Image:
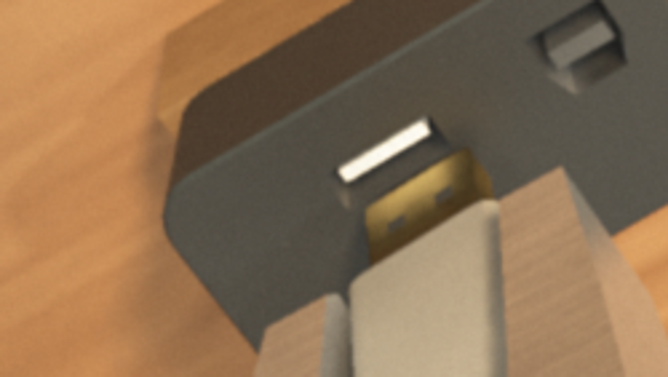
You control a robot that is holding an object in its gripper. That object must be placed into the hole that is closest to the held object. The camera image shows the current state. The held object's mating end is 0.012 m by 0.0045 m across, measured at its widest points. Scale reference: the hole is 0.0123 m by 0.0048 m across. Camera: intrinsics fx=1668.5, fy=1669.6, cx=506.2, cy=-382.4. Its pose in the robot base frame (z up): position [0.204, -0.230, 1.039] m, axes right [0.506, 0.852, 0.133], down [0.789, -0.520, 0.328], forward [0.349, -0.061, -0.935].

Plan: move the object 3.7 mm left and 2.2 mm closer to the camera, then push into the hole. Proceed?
No. Tilt the object's rear end 3 deg left, pivoting on its tip. Then make that move, and push it straight in.

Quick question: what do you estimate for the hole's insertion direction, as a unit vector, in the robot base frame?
[0.10, 0.00, -1.00]

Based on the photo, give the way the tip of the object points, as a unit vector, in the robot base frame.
[0.10, -0.05, -0.99]

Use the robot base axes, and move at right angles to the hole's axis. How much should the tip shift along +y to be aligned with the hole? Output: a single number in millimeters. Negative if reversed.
-2.1

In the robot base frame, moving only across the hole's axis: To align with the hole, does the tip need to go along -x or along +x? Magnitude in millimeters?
3.7 mm -x

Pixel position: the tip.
[427, 193]

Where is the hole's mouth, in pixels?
[388, 163]

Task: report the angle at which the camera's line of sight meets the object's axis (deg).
32

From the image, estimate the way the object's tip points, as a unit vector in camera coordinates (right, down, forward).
[-0.13, -0.22, 0.97]

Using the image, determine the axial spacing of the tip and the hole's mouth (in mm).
2.3

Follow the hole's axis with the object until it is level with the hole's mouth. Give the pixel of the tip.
[426, 179]
